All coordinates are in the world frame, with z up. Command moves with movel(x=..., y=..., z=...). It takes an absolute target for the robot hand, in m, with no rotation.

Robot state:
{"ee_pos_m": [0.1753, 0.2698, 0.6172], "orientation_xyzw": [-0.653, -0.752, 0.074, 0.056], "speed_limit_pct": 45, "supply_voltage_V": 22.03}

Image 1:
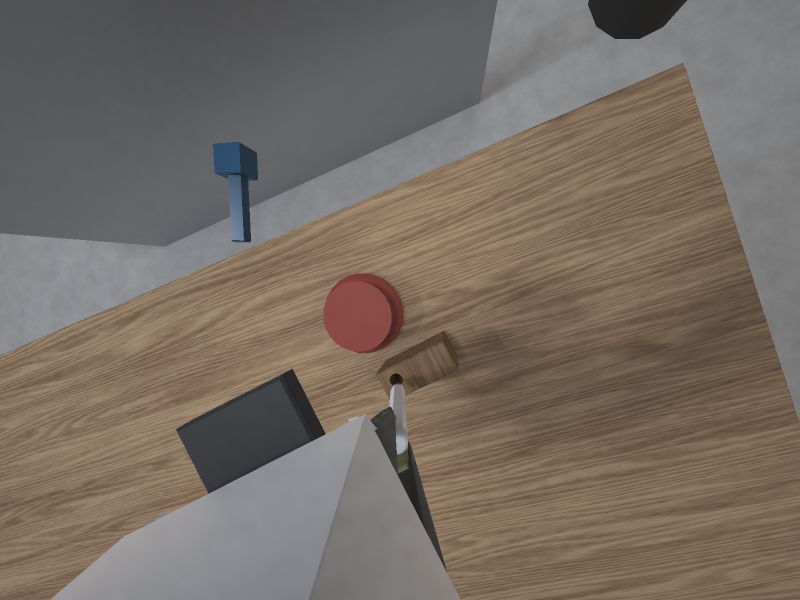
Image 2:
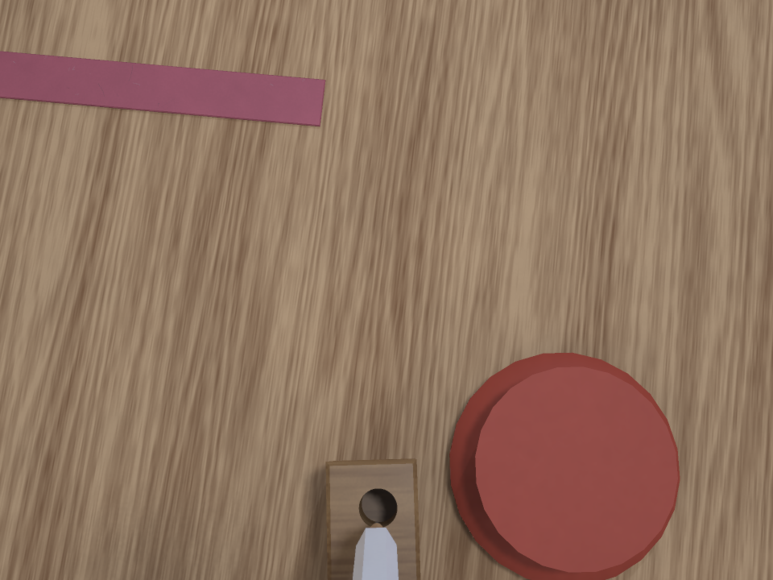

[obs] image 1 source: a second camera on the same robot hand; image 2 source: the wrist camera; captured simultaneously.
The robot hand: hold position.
movel(x=0.1753, y=0.2698, z=0.6172)
